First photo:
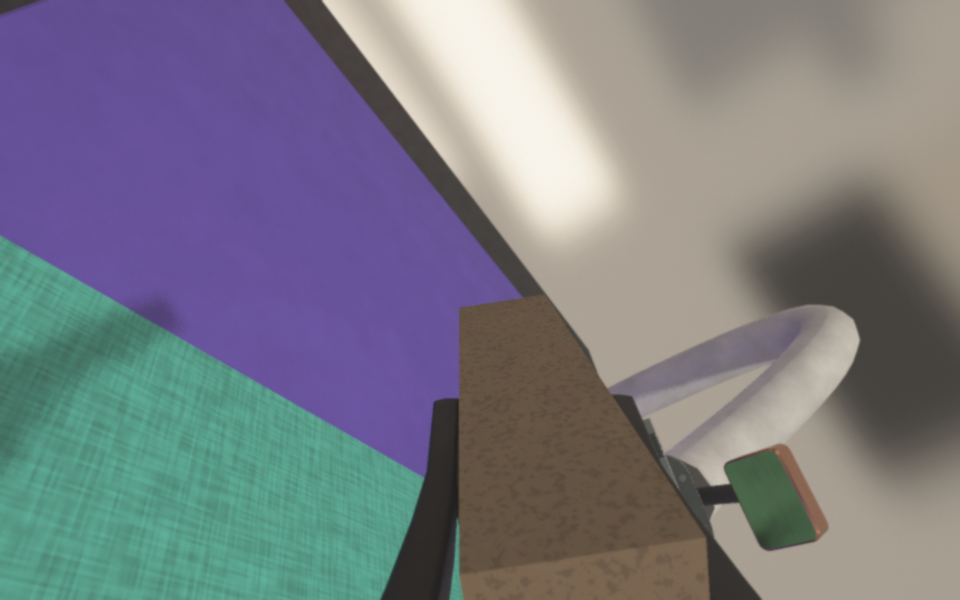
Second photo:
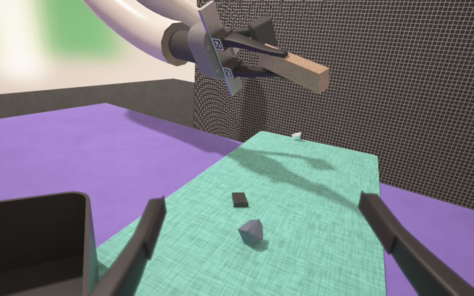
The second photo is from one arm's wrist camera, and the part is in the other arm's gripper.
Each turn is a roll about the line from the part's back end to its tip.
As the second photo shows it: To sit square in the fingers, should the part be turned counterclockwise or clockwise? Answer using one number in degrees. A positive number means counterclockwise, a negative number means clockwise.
7

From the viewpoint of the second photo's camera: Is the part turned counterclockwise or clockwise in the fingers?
Clockwise

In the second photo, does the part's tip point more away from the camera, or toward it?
Toward
